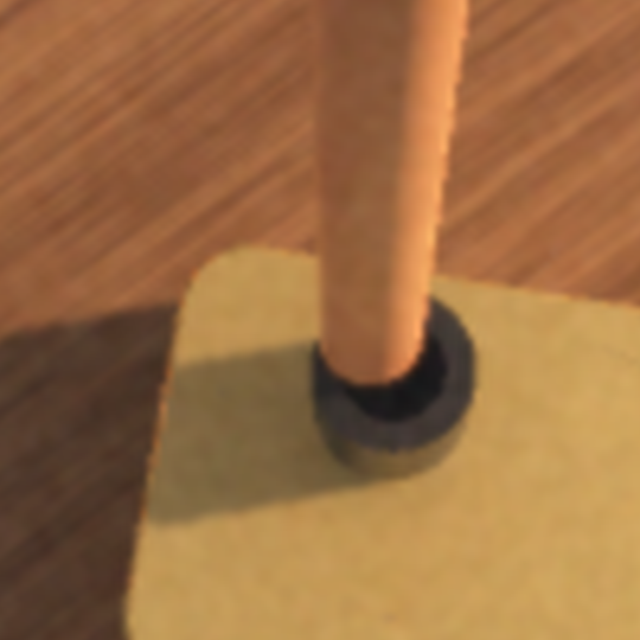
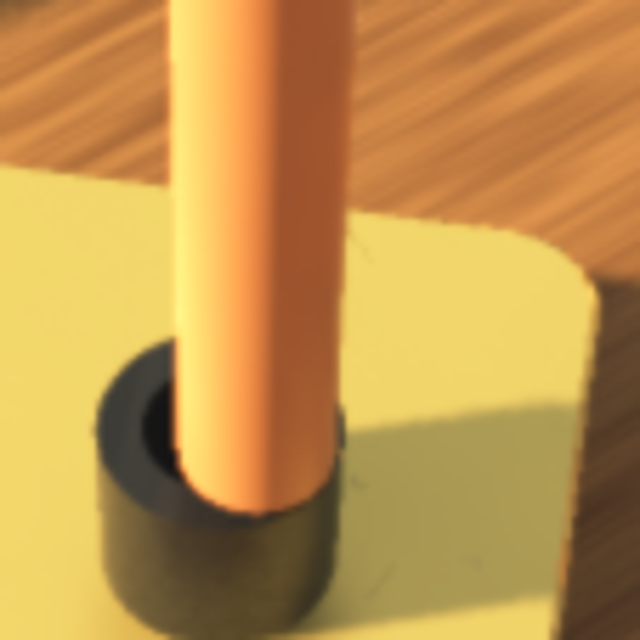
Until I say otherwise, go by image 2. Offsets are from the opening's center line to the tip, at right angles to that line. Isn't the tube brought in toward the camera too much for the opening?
Yes

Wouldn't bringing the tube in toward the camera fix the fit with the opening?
No

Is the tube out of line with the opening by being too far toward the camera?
Yes

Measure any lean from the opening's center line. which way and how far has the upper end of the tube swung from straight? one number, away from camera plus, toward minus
-2°

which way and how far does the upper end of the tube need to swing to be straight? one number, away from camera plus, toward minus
+2°

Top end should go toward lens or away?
away

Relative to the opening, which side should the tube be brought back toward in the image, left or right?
Left

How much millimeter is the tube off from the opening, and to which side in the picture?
3 mm to the right

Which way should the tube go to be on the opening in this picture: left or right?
left
